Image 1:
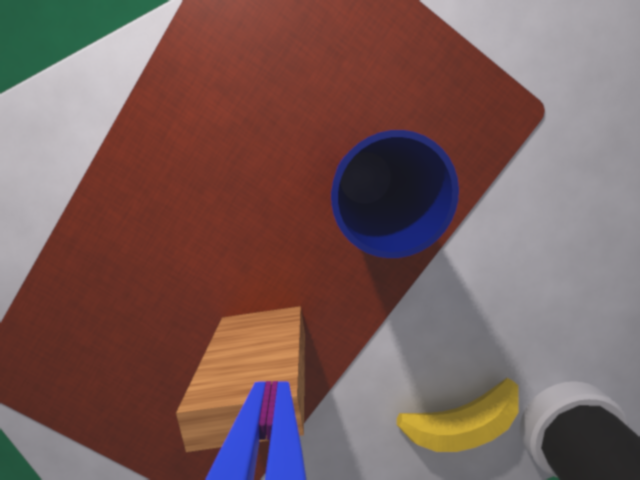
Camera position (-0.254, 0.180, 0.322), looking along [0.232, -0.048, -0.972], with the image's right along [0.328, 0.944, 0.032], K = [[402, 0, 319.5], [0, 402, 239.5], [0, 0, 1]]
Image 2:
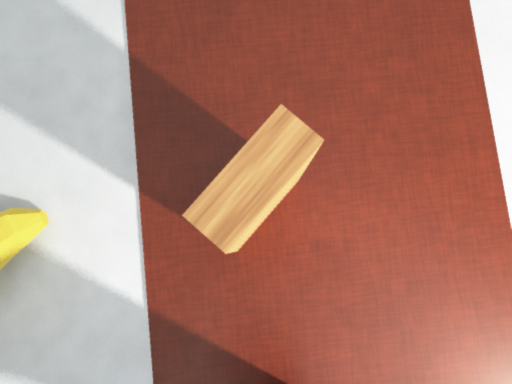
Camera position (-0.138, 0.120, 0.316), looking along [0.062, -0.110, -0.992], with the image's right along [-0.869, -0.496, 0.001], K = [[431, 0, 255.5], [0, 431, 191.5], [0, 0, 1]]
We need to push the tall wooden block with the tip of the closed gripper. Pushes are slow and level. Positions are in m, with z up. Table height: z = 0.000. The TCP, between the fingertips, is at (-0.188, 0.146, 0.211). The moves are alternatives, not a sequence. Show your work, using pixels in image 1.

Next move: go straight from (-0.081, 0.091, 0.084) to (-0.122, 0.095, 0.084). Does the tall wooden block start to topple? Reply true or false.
Center of mass: (254, 364)
Path: (268, 432) to (252, 380)
The push is 0.084 m up, and the edge of the base is 0.013 m past the center of mass.
Tipping takes table friction over about 0.2, and most tables have more.
Answer: true

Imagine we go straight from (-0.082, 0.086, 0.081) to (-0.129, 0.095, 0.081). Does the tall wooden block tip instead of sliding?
Center of mass: (254, 364)
Path: (261, 430) to (248, 369)
The push is 0.081 m up, and the edge of the base is 0.013 m past the center of mass.
Tipping takes table friction over about 0.2, and most tables have more.
Answer: Yes

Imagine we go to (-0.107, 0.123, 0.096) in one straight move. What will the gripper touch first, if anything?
Path of the gripper's tip: (272, 387) to (298, 396)
Height above the table: 0.211 m to 0.096 m
After 0.107 m, a finger hits the tall wooden block at (292, 399).
Answer: The tall wooden block

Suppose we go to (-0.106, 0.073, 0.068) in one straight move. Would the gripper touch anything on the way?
Path of the gripper's tip: (272, 387) to (234, 395)
Height above the table: 0.211 m to 0.068 m
After 0.113 m, a finger hits the tall wooden block at (250, 402).
Answer: Yes.
